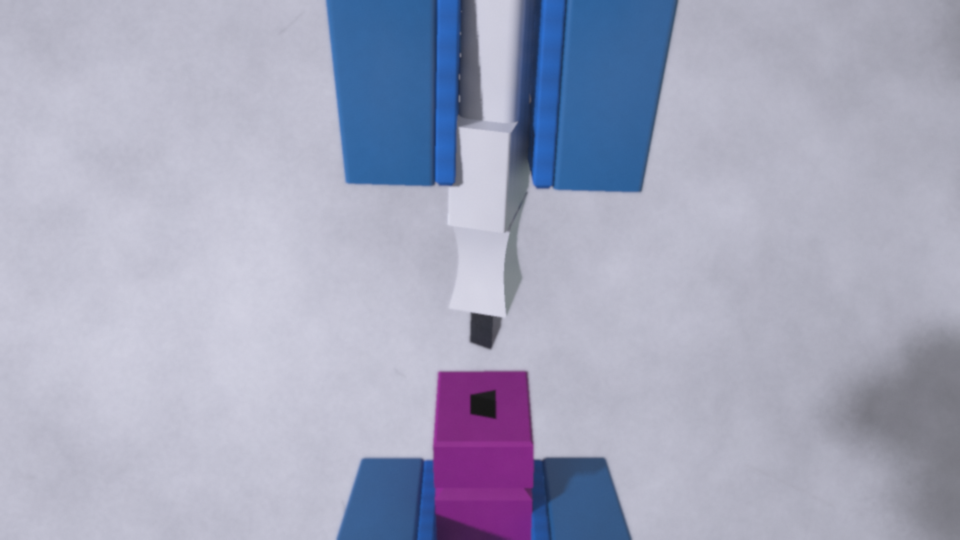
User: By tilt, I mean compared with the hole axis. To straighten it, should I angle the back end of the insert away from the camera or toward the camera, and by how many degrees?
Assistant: Toward the camera, 2 degrees

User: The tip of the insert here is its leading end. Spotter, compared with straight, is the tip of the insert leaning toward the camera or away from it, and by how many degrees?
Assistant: Toward the camera, 2°

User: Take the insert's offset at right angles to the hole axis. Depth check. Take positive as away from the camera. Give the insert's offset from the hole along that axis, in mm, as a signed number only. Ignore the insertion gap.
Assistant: -1.2

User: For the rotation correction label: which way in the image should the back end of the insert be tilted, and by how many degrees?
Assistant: Left, 2°

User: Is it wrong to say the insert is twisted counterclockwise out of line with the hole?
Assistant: Yes

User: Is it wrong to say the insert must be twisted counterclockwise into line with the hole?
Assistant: No

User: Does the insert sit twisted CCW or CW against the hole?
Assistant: It sits twisted 14° CW.
